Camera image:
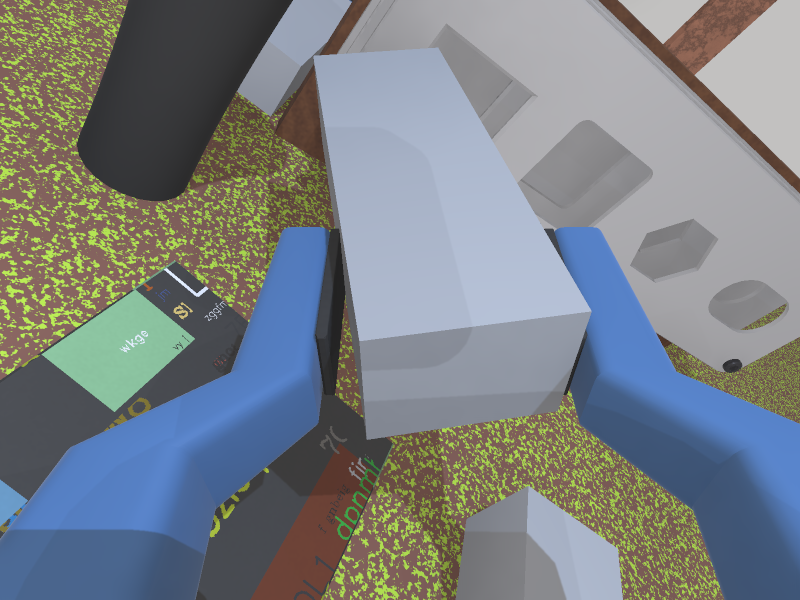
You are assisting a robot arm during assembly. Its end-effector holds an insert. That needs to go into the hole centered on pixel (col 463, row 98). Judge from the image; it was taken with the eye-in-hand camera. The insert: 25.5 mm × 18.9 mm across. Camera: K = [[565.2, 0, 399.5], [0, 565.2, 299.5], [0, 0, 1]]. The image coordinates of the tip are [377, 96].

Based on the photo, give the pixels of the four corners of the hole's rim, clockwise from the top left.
[446, 29], [532, 97], [477, 156], [394, 99]
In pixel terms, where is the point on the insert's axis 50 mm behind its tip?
[424, 240]
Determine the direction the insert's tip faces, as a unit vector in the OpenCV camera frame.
[-0.17, -0.69, 0.70]
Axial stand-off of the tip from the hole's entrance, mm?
9.4 mm
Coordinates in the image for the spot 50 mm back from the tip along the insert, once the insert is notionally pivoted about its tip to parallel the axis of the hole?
[371, 247]
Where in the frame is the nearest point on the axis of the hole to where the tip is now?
[467, 117]
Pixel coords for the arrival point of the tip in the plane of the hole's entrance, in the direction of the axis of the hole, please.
[378, 77]
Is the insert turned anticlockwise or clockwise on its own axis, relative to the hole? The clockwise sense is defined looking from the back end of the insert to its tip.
Anticlockwise
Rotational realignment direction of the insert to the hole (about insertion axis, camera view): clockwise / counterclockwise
clockwise
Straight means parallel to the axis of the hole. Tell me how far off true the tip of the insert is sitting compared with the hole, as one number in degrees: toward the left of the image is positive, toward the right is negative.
9°
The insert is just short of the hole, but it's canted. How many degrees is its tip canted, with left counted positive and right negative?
+9°
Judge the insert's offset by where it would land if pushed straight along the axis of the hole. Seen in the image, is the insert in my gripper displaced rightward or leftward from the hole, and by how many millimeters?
Leftward, 19.0 mm
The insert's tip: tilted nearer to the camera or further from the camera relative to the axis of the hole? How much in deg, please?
0°
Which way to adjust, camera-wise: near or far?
Far.
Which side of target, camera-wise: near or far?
Near.
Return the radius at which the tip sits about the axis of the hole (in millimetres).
20.2 mm
